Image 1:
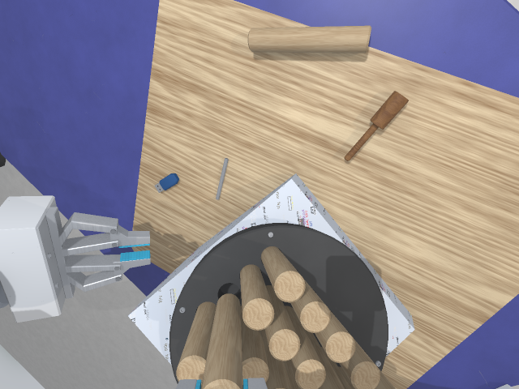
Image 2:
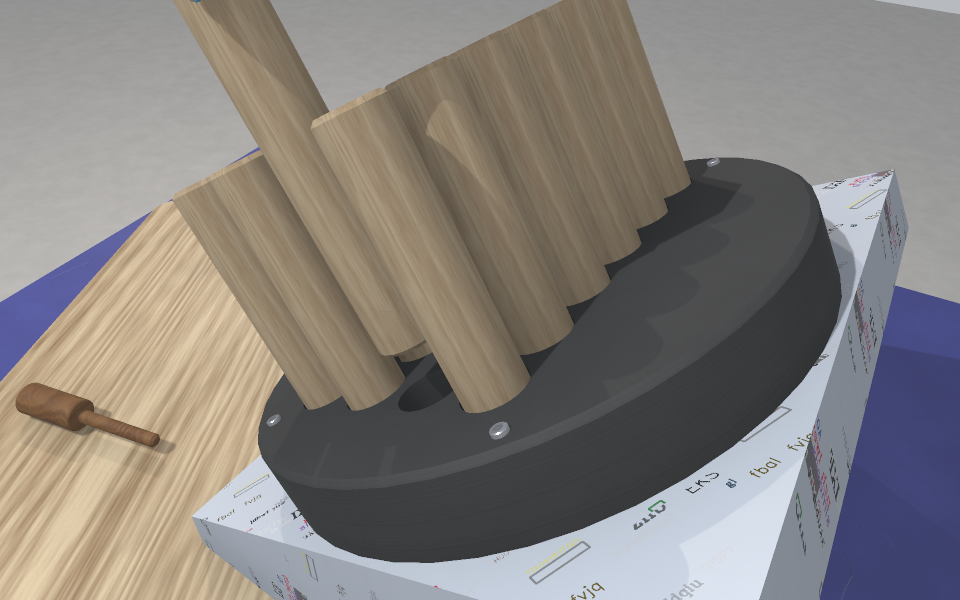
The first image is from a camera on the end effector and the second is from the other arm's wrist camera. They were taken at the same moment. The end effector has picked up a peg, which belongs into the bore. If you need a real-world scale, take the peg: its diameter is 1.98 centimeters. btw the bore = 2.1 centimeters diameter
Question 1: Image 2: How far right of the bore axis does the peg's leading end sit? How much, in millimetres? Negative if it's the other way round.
2.6
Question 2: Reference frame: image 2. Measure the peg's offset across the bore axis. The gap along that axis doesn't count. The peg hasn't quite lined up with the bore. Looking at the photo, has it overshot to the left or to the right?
It has overshot to the right.
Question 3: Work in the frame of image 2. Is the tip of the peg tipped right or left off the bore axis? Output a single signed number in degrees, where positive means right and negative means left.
0
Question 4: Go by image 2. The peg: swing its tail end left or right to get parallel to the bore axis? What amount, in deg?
0°
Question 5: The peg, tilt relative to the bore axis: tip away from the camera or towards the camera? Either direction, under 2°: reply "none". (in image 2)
none
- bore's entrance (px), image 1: x=229, y=294
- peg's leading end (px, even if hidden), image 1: x=228, y=304
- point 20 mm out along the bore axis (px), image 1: x=228, y=303
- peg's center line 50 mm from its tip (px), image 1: x=226, y=335
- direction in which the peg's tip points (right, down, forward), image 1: [-0.09, 0.02, 1.00]
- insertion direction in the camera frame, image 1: [-0.09, 0.01, 1.00]
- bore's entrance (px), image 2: x=430, y=388
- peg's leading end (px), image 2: x=412, y=339
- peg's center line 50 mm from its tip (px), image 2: x=323, y=181
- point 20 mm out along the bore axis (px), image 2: x=398, y=332
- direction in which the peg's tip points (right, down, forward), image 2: [0.43, 0.84, 0.33]
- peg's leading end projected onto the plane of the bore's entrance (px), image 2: x=437, y=385
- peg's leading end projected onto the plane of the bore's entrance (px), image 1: x=229, y=297
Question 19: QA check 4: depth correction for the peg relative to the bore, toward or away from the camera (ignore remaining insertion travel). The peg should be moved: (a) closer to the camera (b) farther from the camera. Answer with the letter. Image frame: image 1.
a
